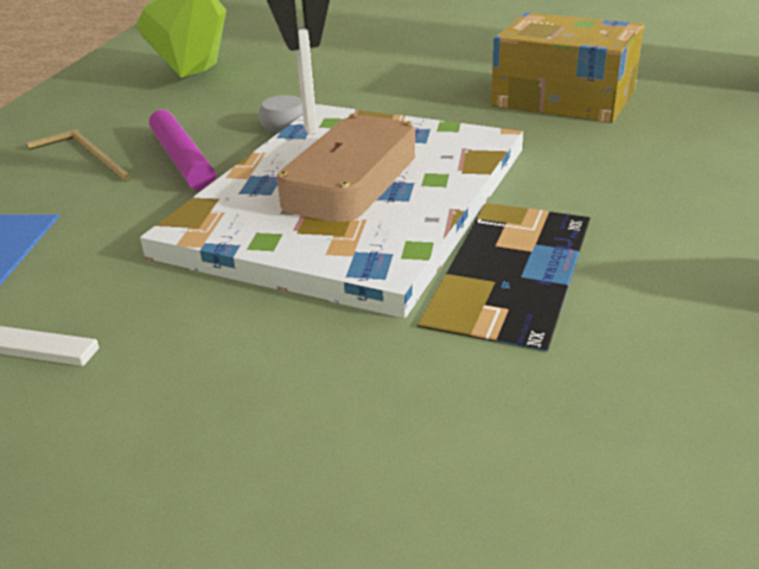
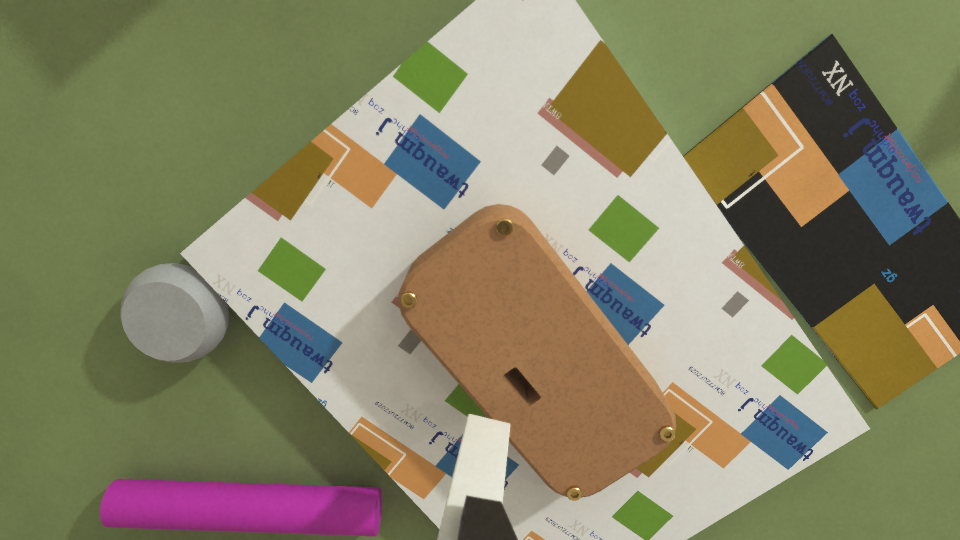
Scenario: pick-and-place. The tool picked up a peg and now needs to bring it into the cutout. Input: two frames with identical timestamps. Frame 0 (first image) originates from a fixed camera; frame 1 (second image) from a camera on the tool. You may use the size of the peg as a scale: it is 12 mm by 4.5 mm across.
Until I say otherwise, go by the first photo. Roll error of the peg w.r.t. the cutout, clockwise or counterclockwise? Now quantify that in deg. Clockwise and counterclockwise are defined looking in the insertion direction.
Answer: 40° counterclockwise
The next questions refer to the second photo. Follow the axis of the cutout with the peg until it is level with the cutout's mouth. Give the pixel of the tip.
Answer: (487, 412)
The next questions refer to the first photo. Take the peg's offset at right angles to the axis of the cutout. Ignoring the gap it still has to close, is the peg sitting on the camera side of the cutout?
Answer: No
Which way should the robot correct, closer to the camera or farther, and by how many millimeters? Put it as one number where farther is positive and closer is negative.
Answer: -5.8 mm
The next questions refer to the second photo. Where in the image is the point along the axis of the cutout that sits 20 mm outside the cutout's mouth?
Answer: (526, 423)
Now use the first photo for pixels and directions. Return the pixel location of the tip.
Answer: (310, 131)
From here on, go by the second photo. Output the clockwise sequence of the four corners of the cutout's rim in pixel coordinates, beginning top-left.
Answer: (501, 376), (515, 366), (541, 397), (528, 407)
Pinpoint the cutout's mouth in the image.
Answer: (521, 387)
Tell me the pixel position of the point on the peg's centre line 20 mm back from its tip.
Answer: (480, 465)
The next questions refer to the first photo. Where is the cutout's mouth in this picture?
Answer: (334, 147)
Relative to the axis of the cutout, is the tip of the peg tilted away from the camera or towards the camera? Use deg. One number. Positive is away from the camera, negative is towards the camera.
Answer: -5
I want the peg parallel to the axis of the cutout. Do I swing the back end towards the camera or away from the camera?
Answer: Towards
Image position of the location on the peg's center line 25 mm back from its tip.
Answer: (305, 82)
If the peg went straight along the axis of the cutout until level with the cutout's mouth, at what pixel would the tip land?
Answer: (311, 144)
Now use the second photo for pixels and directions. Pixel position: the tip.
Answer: (487, 424)
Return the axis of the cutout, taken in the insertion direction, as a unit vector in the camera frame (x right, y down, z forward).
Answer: [0.02, -0.27, 0.96]
